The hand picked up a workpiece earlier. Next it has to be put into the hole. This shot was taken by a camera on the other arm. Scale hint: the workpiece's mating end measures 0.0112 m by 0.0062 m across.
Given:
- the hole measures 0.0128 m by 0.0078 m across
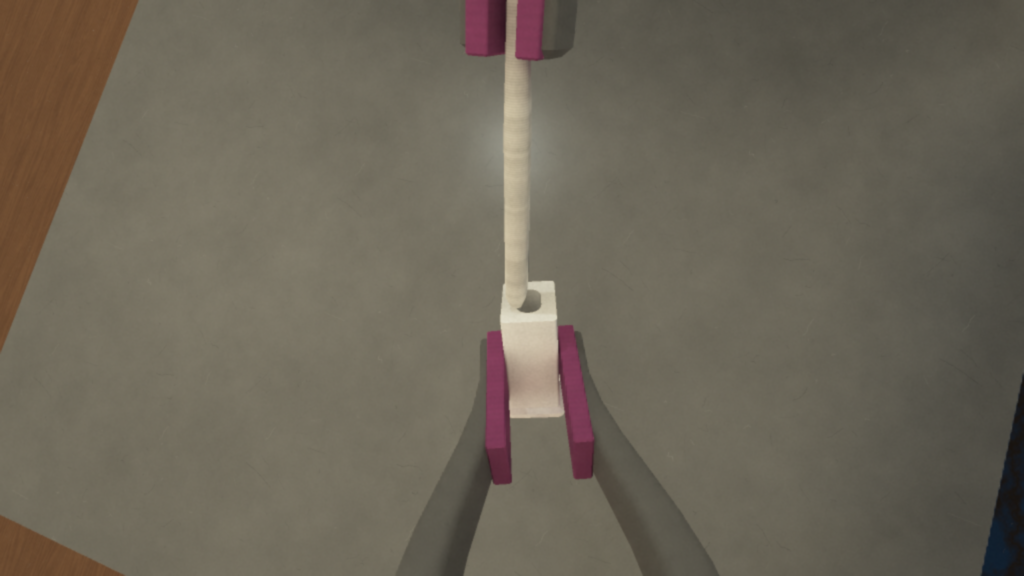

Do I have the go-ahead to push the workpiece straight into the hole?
No. Tilt the workpiece's tail end 5° left and 3° farther from the camera, pivoting on its leading end. Twist it 7° counterclockwise, as seen from its tail end. Shift the workpiece 3.7 mm right. Then guide it straight in.
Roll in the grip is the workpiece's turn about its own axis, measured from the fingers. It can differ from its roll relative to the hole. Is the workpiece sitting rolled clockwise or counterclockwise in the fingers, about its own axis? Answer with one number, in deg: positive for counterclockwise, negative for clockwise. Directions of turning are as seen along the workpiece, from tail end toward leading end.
14
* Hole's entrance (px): (528, 300)
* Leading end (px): (516, 301)
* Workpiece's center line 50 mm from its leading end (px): (517, 142)
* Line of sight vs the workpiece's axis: 52°
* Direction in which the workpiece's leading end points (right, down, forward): [0.01, 0.80, 0.60]
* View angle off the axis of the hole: 55°
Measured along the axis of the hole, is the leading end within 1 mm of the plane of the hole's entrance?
Yes
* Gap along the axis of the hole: 0.4 mm
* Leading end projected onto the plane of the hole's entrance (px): (516, 302)
